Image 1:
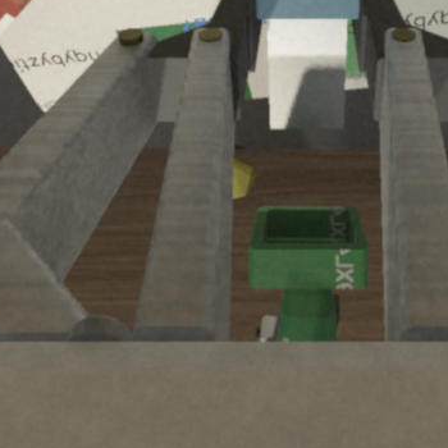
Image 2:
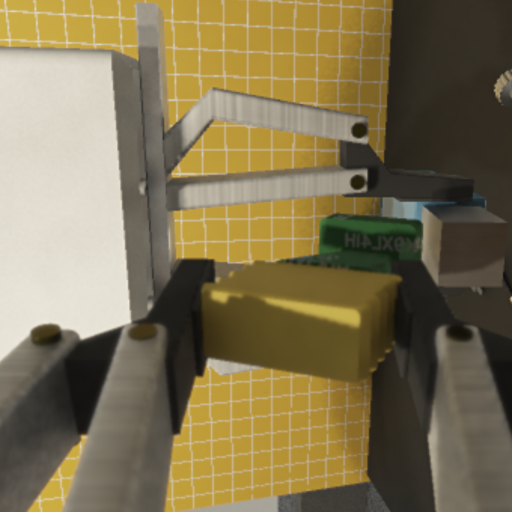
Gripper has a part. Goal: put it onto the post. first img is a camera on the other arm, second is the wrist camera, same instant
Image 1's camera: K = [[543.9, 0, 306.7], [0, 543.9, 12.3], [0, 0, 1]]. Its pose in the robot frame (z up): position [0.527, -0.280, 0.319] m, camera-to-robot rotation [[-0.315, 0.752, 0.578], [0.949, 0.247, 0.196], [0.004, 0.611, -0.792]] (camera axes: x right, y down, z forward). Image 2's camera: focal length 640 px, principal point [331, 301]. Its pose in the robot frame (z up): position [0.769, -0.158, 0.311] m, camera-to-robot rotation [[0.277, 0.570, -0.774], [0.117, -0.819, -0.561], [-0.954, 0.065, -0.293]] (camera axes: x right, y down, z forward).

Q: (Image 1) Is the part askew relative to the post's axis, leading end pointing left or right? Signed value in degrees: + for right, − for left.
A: 0
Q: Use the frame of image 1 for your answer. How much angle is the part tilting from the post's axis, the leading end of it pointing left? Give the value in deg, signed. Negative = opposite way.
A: 0
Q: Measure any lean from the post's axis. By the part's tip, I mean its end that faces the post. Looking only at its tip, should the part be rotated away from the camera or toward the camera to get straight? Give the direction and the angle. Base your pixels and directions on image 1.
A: Toward the camera, 23°
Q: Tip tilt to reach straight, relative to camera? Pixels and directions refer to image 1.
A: 23° toward the camera.
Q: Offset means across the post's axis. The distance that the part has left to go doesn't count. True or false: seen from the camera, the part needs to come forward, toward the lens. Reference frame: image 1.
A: False
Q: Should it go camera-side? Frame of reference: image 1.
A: No.
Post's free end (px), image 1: [307, 108]
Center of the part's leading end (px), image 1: [308, 225]
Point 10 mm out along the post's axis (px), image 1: [307, 139]
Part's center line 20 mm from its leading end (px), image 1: [308, 312]
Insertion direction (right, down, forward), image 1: [0.00, -0.92, -0.38]
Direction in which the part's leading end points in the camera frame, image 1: [0.00, -1.00, 0.01]
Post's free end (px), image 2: [472, 254]
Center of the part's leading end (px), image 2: [374, 263]
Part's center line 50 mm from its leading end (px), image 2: [299, 319]
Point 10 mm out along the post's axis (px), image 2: [481, 263]
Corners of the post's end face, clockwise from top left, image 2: [442, 221], [508, 222], [501, 286], [437, 286]
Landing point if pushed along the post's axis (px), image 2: [369, 252]
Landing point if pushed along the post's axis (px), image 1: [308, 180]
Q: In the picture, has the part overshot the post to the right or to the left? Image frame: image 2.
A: It has overshot to the left.
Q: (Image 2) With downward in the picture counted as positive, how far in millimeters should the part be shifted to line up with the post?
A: +0.8 mm
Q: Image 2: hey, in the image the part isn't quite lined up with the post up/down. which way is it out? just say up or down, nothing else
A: up
